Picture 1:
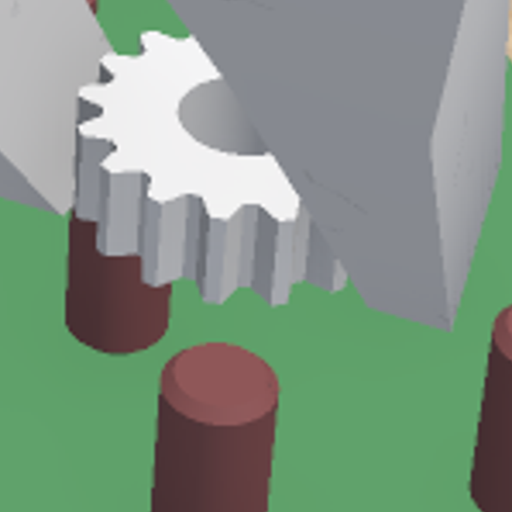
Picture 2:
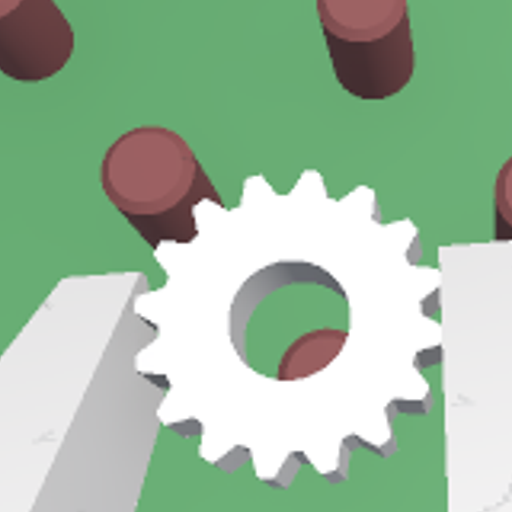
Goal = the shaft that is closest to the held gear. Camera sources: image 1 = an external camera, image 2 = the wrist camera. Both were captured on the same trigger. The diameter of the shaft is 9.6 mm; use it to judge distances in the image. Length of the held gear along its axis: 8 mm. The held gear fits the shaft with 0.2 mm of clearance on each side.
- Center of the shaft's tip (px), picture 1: (220, 373)
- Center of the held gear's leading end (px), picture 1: (236, 197)
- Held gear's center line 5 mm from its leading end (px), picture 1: (240, 145)
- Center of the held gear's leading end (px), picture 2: (302, 338)
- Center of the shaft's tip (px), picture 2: (324, 374)
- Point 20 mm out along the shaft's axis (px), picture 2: (298, 333)
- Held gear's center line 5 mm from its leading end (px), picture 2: (294, 326)
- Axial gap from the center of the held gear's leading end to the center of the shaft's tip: 17.6 mm
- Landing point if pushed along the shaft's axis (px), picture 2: (325, 374)
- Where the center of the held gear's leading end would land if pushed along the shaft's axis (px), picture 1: (220, 373)
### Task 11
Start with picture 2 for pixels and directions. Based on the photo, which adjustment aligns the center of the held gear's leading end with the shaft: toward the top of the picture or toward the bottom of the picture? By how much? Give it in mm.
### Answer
0.0 mm
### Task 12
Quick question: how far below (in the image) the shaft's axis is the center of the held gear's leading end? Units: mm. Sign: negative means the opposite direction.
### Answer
0.0
